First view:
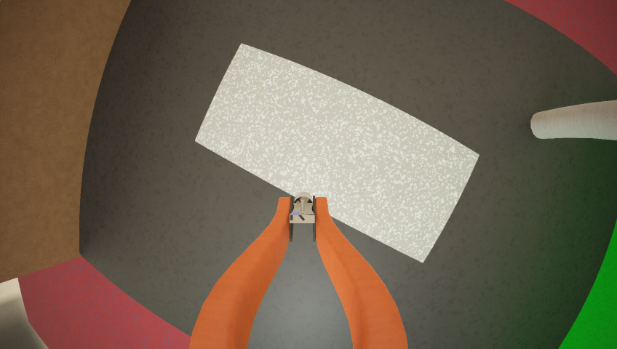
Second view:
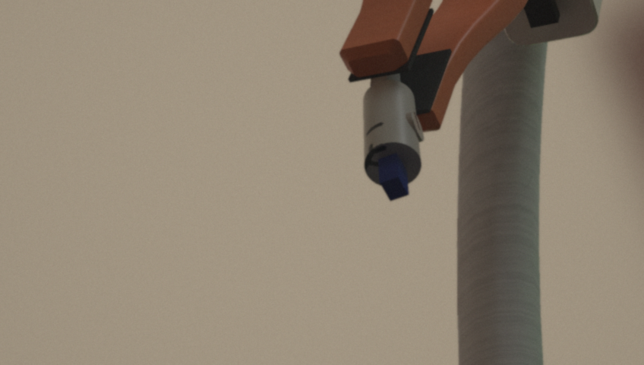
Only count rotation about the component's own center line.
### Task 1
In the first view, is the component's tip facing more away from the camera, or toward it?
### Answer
Away

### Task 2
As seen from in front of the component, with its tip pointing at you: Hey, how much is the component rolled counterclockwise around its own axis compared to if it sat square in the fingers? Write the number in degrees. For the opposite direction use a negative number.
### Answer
0

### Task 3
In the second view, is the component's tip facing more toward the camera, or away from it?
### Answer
Toward
